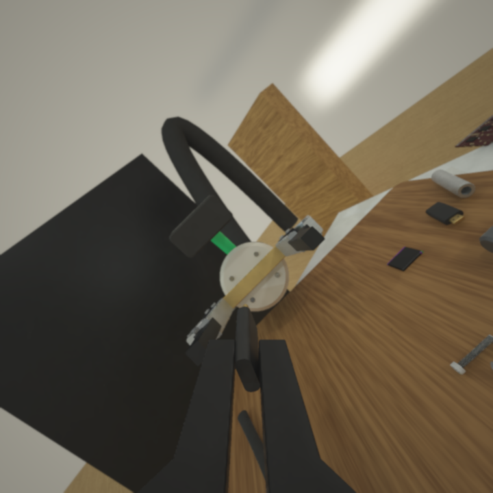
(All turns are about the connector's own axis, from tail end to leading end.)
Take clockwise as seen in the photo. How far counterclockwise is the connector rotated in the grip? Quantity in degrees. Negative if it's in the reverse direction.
19

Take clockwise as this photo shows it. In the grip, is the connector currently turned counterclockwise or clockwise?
Counterclockwise
